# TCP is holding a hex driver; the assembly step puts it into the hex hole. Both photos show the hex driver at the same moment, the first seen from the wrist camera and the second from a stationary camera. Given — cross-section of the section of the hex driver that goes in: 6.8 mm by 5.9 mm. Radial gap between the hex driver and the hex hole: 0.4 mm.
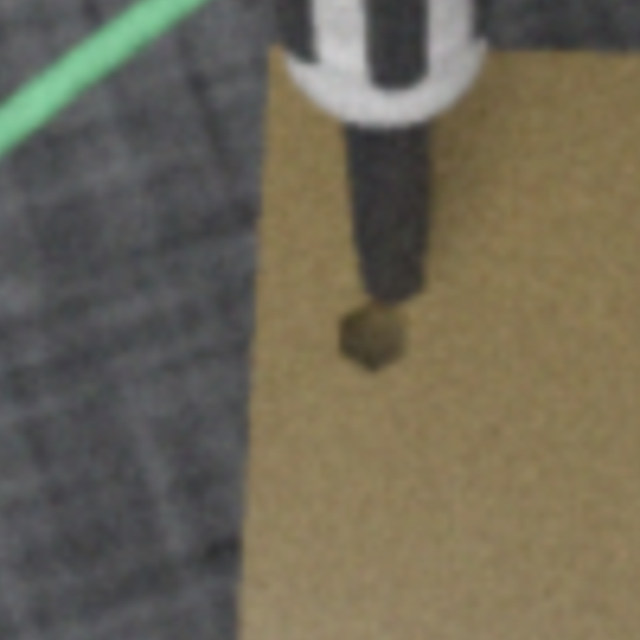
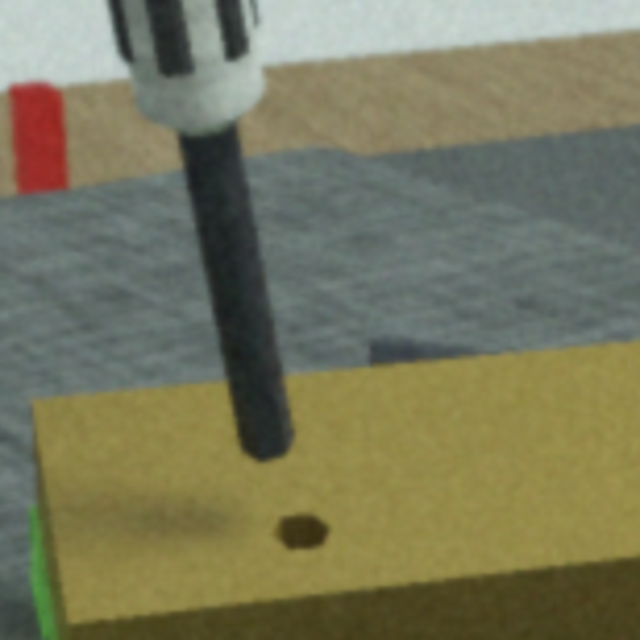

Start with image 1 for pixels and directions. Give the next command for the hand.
Tilt the hex driver's rear end 9° down in the image, pivoting on its tip. Roll it 3° clockwise, as seen from its rear end. Move the hex driver 0.21 cm left and 0.39 cm down in the image. Then slide it straight in.
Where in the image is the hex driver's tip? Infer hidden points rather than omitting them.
(392, 276)
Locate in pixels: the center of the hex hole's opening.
(373, 335)
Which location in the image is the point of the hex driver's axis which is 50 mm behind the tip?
(384, 42)
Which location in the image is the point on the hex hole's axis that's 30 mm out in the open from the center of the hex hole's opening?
(363, 285)
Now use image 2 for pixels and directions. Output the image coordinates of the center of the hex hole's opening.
(301, 531)
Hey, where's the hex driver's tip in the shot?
(268, 447)
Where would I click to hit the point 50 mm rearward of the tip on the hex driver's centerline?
(202, 105)
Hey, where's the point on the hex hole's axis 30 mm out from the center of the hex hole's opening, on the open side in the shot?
(306, 337)
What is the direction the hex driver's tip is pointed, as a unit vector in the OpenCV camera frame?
[0.08, 0.80, 0.60]
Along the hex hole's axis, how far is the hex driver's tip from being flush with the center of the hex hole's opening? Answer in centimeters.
1.24 cm
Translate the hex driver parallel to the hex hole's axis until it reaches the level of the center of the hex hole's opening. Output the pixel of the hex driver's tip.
(267, 525)
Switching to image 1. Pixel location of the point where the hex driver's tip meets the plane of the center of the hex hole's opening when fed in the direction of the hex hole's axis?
(395, 297)
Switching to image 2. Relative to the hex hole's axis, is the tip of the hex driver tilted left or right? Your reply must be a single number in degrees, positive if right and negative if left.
9
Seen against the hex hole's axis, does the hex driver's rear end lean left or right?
left
